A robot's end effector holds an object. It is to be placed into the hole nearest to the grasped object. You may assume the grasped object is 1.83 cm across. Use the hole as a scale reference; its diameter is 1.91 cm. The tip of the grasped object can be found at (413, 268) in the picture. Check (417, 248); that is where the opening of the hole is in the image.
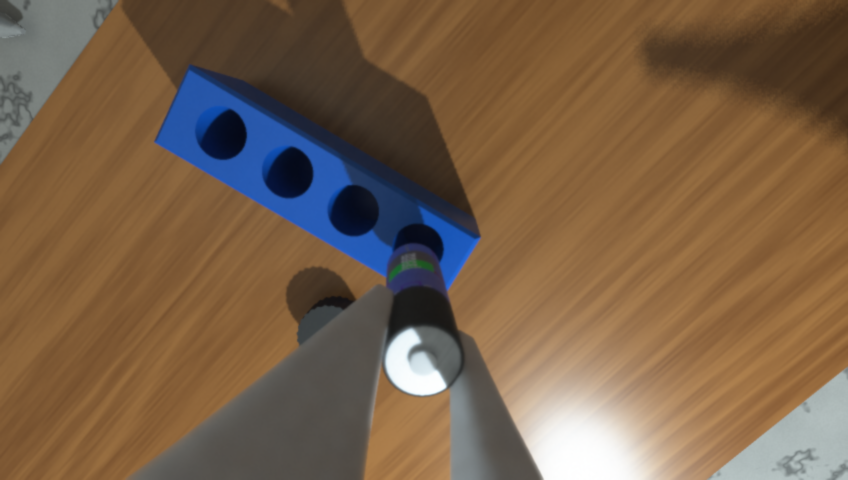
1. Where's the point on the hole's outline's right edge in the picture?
(443, 249)
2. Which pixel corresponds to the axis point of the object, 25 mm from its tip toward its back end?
(416, 294)
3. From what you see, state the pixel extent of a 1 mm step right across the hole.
2.7
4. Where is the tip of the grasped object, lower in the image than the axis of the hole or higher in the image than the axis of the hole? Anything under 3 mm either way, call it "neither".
Lower
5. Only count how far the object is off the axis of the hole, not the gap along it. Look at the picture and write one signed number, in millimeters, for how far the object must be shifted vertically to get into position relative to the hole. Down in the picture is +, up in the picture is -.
-4 mm
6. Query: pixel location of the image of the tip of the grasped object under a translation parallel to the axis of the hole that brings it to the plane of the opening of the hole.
(415, 260)
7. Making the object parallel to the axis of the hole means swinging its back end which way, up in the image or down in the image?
Up
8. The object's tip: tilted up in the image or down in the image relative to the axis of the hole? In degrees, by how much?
4 degrees up
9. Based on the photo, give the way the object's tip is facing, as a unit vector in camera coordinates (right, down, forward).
[-0.05, -0.26, 0.96]
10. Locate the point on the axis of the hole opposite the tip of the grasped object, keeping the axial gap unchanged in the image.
(415, 256)
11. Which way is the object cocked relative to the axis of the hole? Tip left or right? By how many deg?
6 degrees left
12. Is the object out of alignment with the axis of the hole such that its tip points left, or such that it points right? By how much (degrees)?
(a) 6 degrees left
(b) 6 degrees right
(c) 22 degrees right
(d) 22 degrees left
a
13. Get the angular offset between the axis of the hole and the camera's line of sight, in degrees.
13
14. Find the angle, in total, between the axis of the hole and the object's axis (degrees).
8
